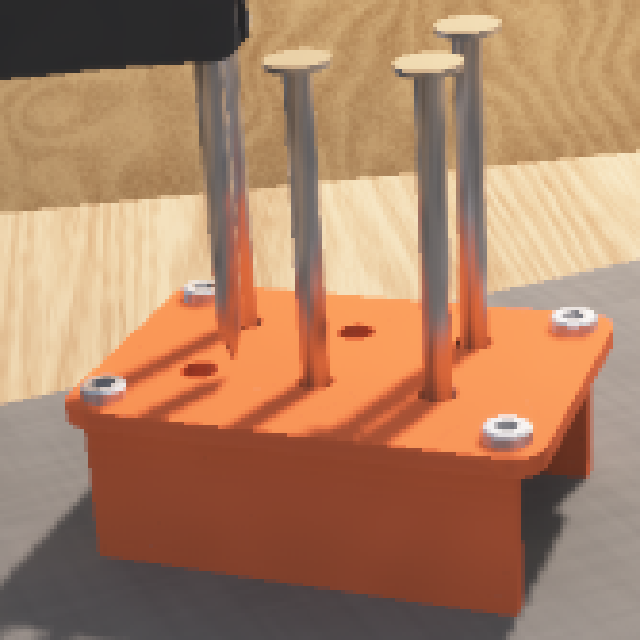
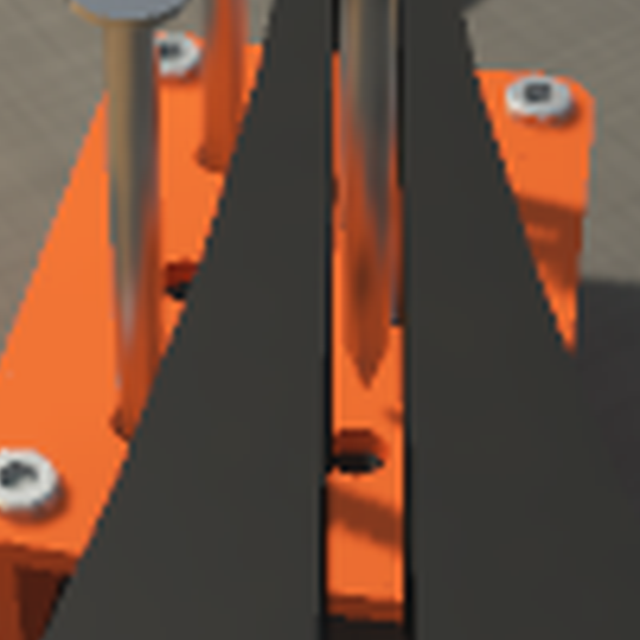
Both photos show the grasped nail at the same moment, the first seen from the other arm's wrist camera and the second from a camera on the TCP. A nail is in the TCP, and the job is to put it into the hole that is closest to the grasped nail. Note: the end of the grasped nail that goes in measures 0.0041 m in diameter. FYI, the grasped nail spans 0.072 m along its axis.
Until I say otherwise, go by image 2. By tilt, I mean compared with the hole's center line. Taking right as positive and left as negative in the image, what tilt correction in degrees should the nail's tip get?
-2°
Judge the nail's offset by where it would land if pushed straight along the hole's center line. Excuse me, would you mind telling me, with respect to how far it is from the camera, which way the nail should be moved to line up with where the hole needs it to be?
Nearer the camera
